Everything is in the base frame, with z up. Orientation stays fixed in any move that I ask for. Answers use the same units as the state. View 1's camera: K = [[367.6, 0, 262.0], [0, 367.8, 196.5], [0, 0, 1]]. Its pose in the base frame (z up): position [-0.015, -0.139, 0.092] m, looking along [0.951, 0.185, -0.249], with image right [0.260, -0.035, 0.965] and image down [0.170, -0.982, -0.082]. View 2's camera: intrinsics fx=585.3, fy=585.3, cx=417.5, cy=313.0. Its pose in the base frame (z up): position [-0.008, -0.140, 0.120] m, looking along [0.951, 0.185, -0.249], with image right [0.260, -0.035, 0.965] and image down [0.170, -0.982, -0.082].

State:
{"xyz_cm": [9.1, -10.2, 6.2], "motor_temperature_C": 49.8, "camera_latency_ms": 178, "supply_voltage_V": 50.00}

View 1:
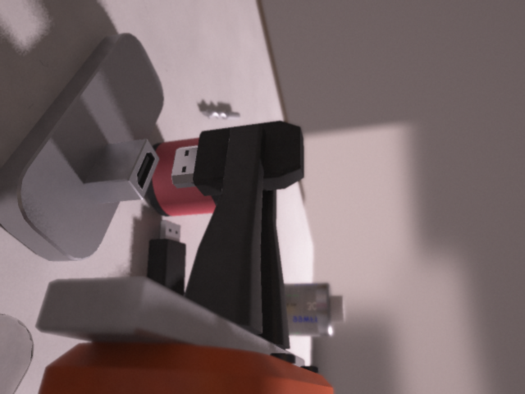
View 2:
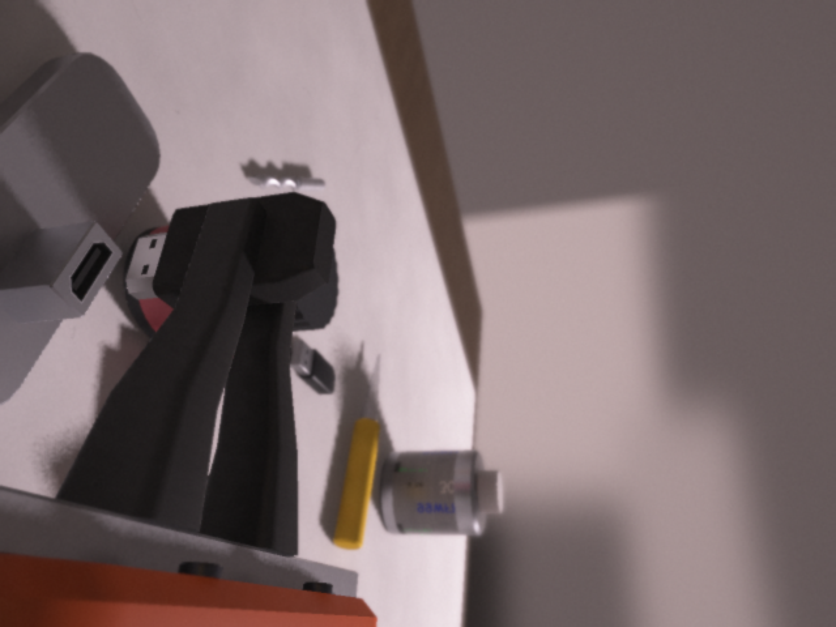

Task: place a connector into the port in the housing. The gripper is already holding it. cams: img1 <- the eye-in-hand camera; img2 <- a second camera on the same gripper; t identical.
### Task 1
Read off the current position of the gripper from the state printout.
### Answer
[9.1, -10.2, 6.2]
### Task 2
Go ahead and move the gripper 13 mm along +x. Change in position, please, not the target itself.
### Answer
[1.3, 0.0, 0.0]
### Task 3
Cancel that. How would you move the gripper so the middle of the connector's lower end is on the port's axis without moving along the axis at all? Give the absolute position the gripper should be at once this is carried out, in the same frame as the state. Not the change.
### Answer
[8.9, -10.2, 6.2]
